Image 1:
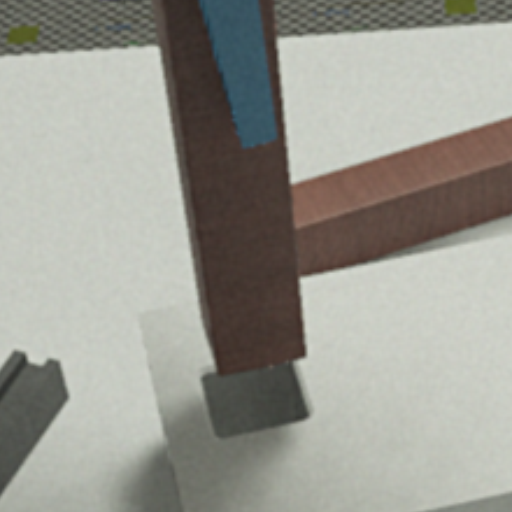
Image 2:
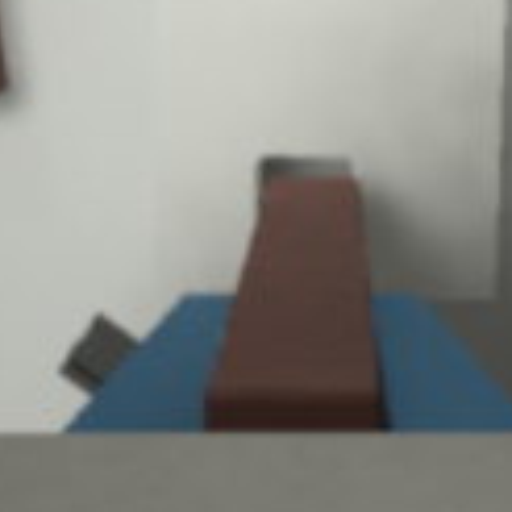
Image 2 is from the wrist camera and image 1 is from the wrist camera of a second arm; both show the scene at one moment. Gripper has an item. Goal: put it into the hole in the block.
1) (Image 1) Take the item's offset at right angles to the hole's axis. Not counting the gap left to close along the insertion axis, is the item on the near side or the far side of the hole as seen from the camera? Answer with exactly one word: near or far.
near
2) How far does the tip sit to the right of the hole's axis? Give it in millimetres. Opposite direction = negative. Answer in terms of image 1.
+1
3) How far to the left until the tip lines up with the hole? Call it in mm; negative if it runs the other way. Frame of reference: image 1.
+1
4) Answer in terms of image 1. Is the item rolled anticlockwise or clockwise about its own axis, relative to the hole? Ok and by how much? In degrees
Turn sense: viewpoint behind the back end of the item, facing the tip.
1° anticlockwise
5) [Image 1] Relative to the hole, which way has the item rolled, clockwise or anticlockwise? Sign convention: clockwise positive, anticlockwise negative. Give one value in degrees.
-1
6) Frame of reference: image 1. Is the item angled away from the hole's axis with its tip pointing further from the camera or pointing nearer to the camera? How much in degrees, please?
2° nearer
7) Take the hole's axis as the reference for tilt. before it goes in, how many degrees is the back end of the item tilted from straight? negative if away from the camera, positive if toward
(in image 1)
-2°
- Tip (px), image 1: [254, 341]
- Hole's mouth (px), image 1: [253, 393]
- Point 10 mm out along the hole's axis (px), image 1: [246, 347]
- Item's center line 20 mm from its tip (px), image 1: [240, 235]
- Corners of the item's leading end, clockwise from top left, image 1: [205, 324], [285, 307], [304, 359], [221, 376]
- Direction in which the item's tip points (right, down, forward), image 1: [0.07, 0.69, 0.72]
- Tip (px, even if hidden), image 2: [313, 221]
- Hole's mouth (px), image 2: [305, 206]
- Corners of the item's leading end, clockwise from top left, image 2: [271, 179], [356, 180], [355, 263], [271, 262]
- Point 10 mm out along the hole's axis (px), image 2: [305, 224]
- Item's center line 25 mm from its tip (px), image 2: [309, 278]
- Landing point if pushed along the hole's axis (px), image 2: [312, 199]
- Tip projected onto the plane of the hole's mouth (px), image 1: [261, 396]
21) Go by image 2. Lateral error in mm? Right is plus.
1 mm
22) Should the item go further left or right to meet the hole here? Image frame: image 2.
left
